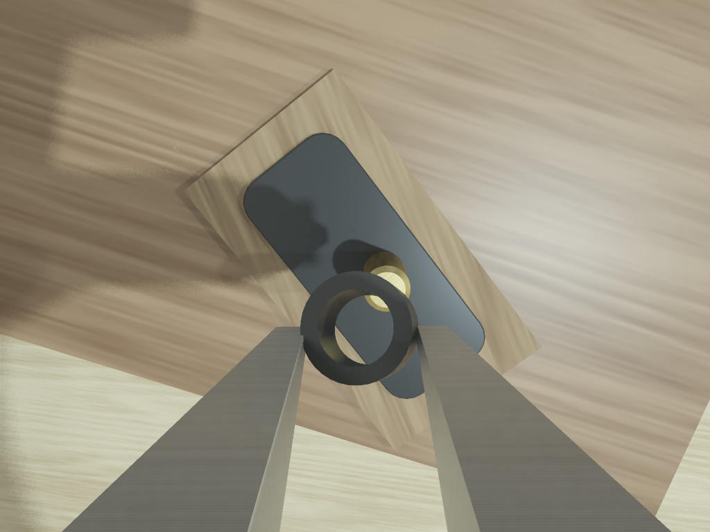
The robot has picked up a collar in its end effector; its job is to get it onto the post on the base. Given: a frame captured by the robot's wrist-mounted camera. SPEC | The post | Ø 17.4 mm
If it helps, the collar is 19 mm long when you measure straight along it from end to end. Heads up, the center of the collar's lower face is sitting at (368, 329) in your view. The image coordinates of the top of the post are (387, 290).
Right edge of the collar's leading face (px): (418, 329)
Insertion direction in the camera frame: [0.01, -0.18, 0.98]
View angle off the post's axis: 13 deg
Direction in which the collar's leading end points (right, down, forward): [0.19, 0.13, 0.97]
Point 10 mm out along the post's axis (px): (388, 296)
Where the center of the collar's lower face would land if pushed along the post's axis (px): (367, 289)
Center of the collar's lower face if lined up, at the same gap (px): (394, 330)
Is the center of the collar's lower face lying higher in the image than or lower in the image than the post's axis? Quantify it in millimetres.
0 mm
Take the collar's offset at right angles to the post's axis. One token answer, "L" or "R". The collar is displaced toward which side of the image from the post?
L
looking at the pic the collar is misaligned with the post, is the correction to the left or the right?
to the right
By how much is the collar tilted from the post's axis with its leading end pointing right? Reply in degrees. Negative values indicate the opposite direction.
10
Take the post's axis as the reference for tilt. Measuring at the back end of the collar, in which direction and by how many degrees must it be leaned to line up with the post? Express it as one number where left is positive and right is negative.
-10°
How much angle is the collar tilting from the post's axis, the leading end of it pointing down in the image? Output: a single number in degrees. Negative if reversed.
18
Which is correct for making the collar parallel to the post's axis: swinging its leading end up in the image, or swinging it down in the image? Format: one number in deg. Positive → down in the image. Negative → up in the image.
-18
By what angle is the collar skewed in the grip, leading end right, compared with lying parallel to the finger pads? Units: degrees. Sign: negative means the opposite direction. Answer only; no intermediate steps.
10
